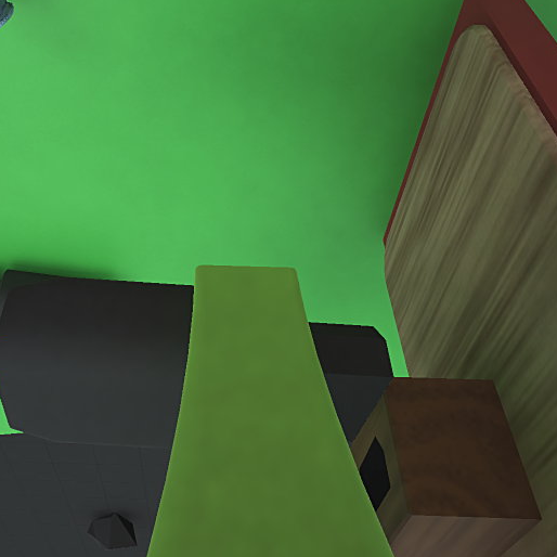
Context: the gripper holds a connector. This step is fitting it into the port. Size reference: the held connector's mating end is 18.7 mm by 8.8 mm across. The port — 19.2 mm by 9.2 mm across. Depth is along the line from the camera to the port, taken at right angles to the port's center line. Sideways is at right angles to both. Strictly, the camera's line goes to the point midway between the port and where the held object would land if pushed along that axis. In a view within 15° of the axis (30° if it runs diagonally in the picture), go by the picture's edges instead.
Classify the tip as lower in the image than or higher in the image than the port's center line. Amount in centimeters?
Higher, 1.38 cm
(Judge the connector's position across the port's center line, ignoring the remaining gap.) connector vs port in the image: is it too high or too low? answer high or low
high
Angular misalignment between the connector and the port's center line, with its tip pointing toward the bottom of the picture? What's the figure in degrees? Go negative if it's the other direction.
1
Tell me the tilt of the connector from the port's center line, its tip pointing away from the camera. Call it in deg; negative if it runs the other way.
3
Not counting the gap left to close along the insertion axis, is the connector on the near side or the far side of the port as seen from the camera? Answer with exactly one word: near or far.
near
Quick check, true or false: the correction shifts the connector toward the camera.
False
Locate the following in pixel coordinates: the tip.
[367, 380]
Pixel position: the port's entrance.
[371, 480]
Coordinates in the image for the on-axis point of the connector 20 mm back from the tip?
[219, 371]
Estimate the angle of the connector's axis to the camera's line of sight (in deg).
72°
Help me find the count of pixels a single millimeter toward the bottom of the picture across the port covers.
6.6
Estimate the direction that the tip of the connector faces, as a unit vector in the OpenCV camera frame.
[1.00, 0.07, 0.03]
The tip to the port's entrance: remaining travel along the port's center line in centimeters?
0.67 cm
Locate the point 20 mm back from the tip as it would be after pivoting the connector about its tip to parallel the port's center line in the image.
[218, 376]
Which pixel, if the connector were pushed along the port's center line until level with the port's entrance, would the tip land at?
[417, 382]
